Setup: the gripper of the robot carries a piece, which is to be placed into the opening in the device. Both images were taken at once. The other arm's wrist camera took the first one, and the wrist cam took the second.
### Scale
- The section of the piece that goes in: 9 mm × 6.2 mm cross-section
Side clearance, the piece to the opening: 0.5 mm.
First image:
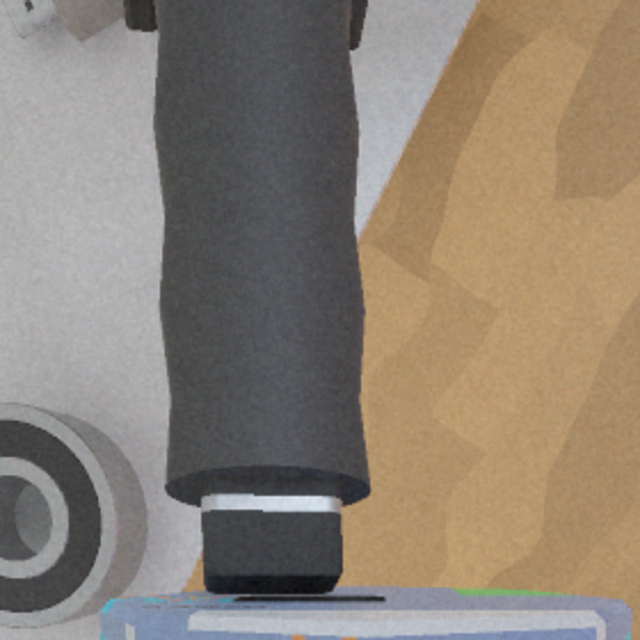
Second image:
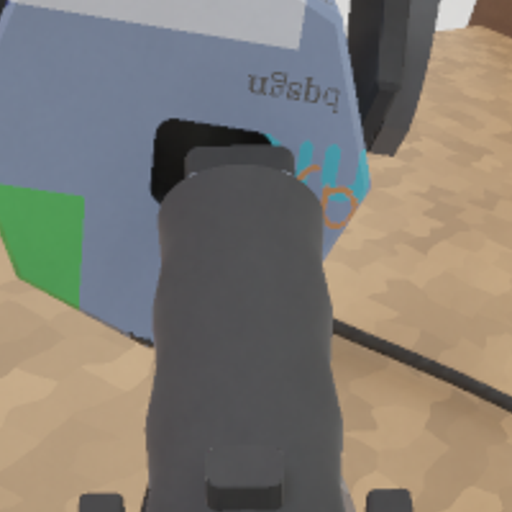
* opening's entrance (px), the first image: [310, 599]
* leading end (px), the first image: [272, 584]
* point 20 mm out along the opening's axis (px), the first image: [305, 264]
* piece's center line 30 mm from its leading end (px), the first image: [257, 130]
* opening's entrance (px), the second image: [211, 169]
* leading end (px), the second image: [240, 178]
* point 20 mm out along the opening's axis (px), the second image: [209, 257]
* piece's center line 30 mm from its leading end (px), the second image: [244, 431]
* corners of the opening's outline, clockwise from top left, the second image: [156, 115], [276, 134], [262, 221], [148, 204]
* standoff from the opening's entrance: 0.9 mm
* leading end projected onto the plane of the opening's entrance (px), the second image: [240, 175]
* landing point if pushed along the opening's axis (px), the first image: [272, 599]
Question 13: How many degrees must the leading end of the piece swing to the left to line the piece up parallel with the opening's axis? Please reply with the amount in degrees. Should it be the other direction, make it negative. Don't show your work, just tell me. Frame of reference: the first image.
+1
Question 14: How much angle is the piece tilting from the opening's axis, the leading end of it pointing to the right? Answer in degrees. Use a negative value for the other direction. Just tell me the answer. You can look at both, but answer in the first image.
+1
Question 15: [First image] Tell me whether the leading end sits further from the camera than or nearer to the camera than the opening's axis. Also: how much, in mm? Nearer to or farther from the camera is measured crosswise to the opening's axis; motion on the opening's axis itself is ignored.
further, 0.3 mm
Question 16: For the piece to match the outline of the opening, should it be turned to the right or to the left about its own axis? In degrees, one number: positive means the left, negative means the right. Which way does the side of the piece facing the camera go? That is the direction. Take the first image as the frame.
+9
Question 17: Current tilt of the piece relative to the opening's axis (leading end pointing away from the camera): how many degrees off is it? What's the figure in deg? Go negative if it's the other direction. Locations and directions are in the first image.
-15
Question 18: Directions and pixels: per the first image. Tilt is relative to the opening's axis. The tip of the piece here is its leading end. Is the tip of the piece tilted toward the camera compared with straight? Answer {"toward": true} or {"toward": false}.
{"toward": true}
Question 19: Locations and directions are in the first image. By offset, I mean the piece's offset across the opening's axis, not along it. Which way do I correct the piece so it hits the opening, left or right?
right
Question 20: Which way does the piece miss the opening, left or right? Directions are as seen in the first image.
left
